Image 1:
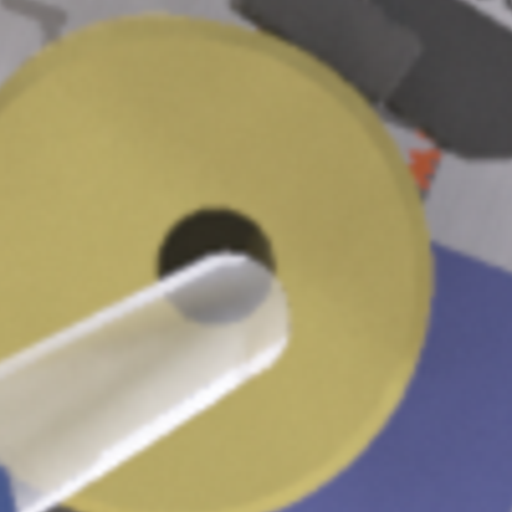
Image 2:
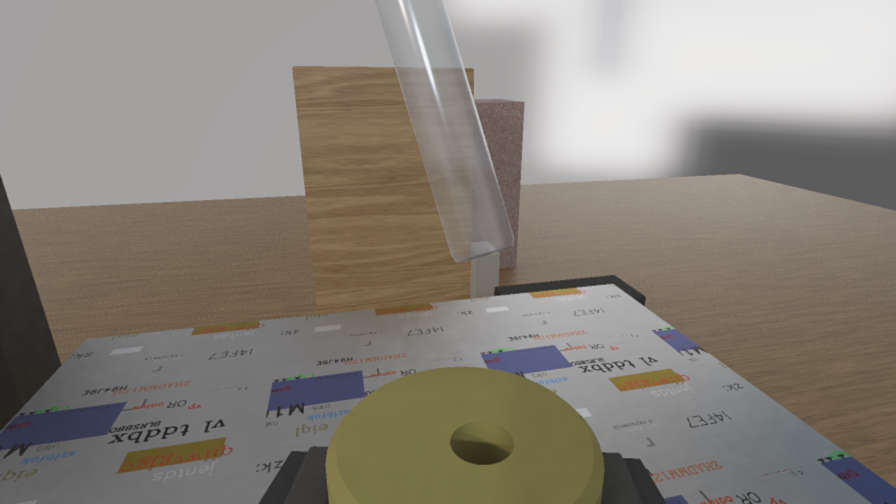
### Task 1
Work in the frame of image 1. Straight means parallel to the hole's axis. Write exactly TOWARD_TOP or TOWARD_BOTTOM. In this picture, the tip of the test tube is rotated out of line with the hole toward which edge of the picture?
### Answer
TOWARD_TOP
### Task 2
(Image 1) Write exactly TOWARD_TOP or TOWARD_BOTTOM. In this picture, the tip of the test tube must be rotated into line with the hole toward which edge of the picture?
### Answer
TOWARD_BOTTOM
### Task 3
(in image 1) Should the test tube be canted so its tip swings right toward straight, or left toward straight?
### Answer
Left
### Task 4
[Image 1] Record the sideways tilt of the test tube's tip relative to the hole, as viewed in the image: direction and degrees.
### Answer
Right, 23°
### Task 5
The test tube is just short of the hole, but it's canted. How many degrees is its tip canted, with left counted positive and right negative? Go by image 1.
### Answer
-23°
